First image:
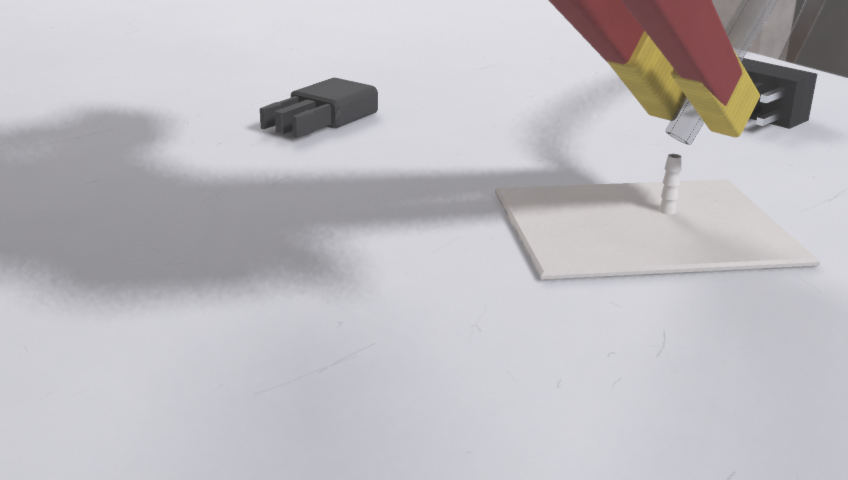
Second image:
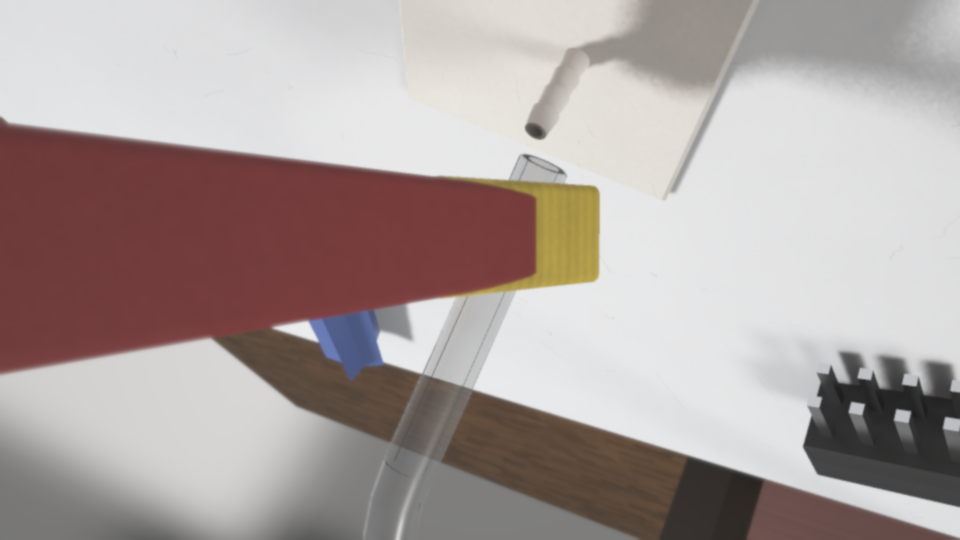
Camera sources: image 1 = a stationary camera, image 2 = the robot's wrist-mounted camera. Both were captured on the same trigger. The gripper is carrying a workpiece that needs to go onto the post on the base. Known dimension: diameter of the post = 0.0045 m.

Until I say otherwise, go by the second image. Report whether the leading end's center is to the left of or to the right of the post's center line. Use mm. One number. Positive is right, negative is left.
+3.4
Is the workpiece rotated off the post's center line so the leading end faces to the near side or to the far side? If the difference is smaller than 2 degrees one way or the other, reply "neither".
Near side
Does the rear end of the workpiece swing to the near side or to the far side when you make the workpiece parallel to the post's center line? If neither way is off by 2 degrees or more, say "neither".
Near side
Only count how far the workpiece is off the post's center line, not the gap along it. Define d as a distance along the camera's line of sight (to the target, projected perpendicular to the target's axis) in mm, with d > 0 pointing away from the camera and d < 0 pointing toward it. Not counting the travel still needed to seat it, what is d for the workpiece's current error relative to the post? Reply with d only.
0.9
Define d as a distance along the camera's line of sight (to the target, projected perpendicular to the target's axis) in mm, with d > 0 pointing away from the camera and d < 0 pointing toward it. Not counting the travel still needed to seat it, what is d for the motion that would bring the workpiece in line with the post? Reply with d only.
-0.9
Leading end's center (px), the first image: (677, 138)
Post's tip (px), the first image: (674, 155)
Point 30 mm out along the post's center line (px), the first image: (689, 43)
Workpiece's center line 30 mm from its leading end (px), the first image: (738, 35)
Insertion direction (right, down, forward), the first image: [-0.02, 0.91, 0.42]
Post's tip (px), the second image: (535, 131)
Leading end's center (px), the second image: (544, 164)
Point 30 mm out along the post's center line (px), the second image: (442, 296)
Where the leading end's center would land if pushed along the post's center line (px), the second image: (554, 145)
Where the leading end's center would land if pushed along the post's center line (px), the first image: (675, 151)
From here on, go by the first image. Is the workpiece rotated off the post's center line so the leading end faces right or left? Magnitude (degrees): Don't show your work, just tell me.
Left, 23 degrees
